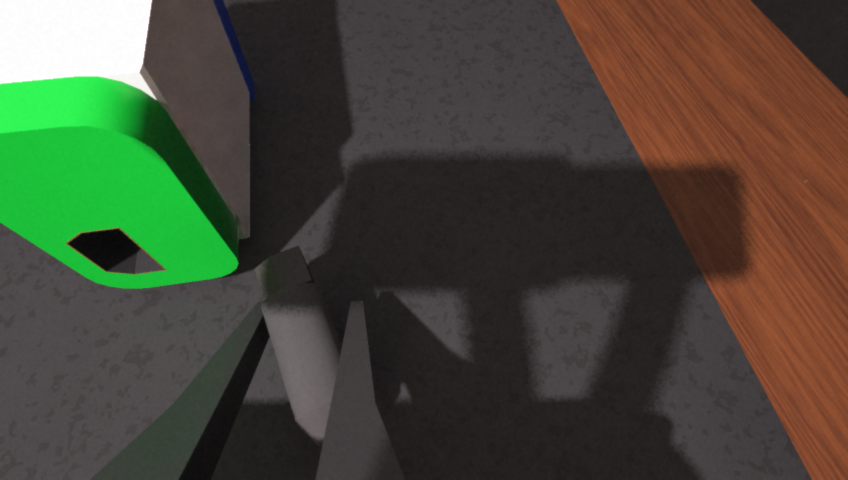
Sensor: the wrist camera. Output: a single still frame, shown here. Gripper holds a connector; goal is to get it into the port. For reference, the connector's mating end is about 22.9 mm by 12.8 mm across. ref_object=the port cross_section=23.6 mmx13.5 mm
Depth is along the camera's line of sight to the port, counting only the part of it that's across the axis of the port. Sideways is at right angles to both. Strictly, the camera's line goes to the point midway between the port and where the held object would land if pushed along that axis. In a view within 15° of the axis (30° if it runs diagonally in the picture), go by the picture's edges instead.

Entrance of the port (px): (116, 254)
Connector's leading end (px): (284, 272)
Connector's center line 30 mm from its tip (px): (318, 371)
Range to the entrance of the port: 13.9 cm
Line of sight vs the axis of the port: 63.4°
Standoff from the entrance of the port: 6 mm
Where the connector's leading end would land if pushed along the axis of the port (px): (284, 254)
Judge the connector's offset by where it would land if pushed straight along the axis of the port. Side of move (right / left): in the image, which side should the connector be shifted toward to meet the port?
Left
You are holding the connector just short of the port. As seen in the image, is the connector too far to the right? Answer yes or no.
Yes
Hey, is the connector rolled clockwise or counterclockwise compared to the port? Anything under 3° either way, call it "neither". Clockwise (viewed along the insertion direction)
neither
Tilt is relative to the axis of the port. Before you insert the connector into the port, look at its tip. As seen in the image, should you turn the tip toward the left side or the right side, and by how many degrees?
The right side, 13.0 degrees
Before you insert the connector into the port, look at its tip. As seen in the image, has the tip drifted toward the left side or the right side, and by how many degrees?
The left side, 13.0 degrees
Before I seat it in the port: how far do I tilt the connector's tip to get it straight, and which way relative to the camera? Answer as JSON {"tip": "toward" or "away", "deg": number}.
{"tip": "toward", "deg": 6.0}
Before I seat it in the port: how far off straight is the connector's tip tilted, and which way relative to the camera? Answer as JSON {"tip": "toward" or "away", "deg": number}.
{"tip": "away", "deg": 6.0}
